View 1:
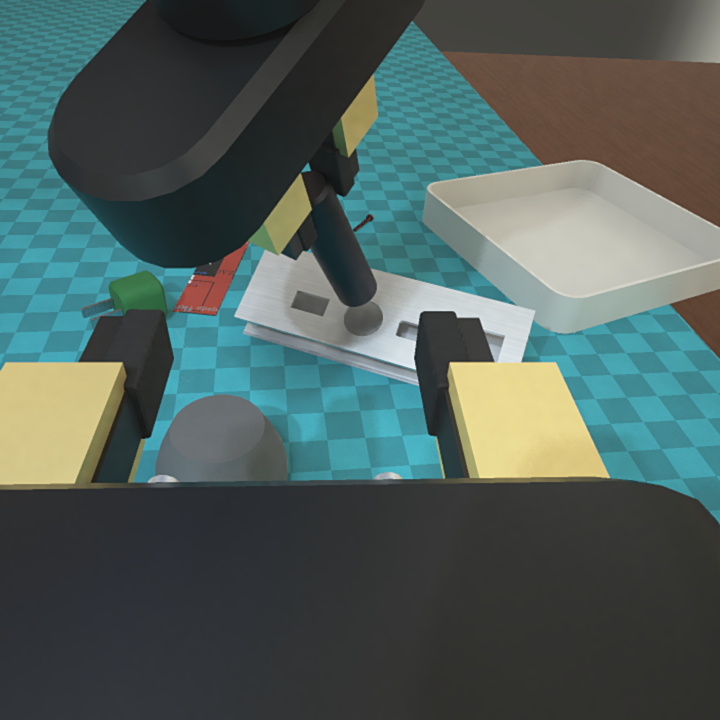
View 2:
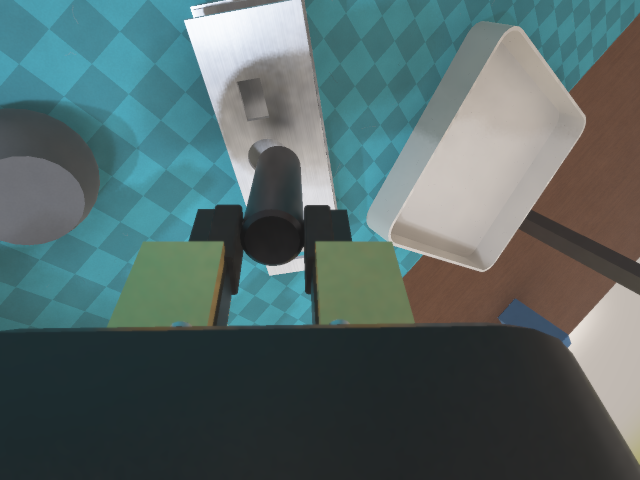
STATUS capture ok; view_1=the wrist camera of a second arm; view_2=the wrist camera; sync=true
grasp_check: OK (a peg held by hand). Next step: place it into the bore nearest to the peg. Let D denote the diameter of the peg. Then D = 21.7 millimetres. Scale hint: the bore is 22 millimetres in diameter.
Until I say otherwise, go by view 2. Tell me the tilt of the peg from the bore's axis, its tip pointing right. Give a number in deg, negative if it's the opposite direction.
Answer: 1

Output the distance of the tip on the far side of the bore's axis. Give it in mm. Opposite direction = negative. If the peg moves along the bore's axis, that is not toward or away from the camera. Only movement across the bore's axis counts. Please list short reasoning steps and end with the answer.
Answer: View 2: tip at [278, 166], bore at [268, 157]
View 1: tip at [358, 291], bore at [363, 317]
Let g be the gap along the axis, d the offset away from view 2's camera, and s the offset to the right in view 2
s ≈ 5.6 mm
In view 2 it looks 3.7 mm out along the axis: 0.49 g + 0.87 d - 0.02 s = 3.7
In view 1 it looks 14.3 mm out along the axis: 0.45 g - 0.67 d + 0.59 s = 14.3
Solving: g = 16.8 mm, d = -5.1 mm
Answer: -5.1

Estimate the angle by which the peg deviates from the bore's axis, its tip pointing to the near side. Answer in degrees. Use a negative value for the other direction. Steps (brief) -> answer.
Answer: Tip at [278, 166]
50 mm back along its center line: [275, 207]
If it were straight, that would be at [275, 229]
The difference has a component of 20.4 px to the near side
At about 1.99 px/mm, that's 20.4 / 1.99 = 10.3 mm
Its tail end leans asin(10.3 / 50) = 12° that way, so its tip points to the far side
Answer: -12

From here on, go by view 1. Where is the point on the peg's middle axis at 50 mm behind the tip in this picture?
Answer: [326, 230]

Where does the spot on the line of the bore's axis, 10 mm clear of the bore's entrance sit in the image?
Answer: [361, 309]

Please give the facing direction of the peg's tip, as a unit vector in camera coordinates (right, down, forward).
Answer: [0.28, 0.45, 0.85]

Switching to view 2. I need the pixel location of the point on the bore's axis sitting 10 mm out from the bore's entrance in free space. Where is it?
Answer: [267, 167]

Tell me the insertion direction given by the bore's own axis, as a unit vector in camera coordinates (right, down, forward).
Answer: [-0.05, -0.65, 0.76]

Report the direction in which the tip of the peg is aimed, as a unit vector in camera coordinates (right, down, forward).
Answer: [-0.06, -0.47, 0.88]

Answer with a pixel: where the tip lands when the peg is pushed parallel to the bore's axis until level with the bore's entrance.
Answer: [279, 150]

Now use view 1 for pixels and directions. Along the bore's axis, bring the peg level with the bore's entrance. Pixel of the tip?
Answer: [361, 305]

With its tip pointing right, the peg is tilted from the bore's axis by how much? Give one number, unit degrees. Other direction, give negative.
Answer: 9
